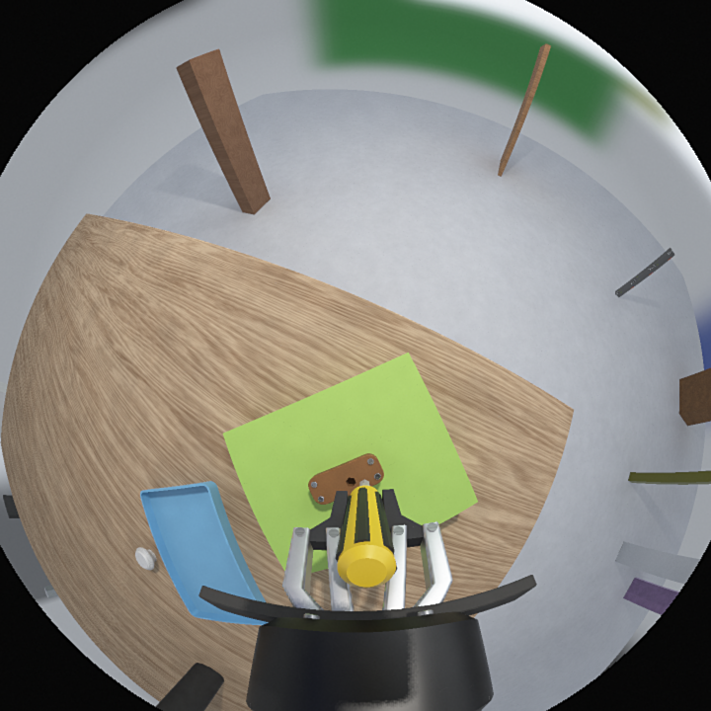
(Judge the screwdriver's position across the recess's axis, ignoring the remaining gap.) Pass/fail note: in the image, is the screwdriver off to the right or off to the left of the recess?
Off to the right
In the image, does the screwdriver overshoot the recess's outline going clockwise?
Yes.
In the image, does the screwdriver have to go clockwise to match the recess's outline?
No.
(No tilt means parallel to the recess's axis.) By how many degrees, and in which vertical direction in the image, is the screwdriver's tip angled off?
3° up
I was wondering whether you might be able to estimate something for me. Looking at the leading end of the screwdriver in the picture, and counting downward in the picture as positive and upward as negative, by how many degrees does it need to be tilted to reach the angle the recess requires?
+3°
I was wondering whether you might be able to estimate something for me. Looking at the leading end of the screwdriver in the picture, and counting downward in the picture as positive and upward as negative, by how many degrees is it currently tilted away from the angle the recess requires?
-3°
